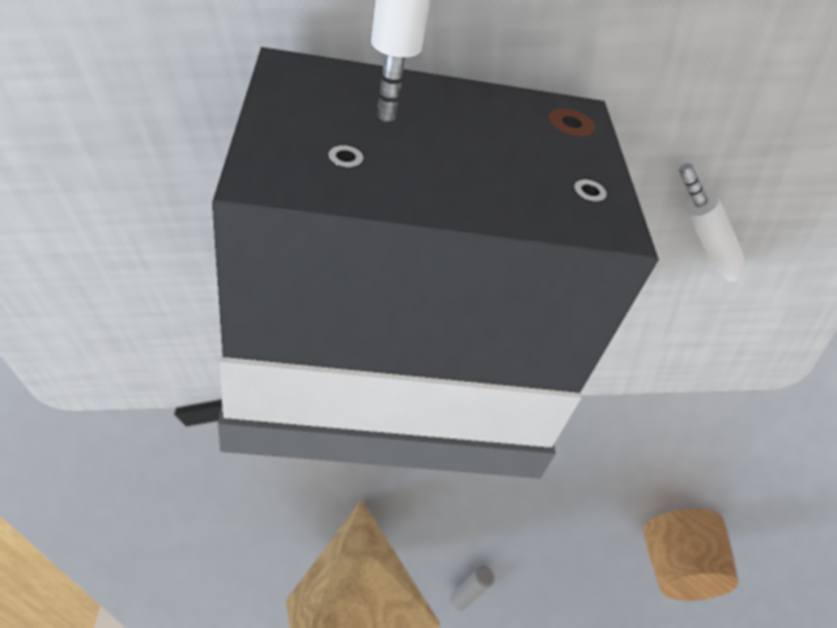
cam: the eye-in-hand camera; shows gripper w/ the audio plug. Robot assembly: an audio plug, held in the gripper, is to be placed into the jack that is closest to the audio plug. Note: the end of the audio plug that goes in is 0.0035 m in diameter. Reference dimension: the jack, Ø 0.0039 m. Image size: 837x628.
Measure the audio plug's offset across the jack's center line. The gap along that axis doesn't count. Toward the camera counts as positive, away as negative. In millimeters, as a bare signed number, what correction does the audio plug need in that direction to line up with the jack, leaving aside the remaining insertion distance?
4.0
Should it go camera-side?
Yes.
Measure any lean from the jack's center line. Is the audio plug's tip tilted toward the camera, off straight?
Yes.
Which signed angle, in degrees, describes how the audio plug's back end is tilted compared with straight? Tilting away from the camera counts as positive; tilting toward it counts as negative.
+2°
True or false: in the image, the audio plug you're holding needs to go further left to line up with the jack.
True
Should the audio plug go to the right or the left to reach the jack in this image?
The left
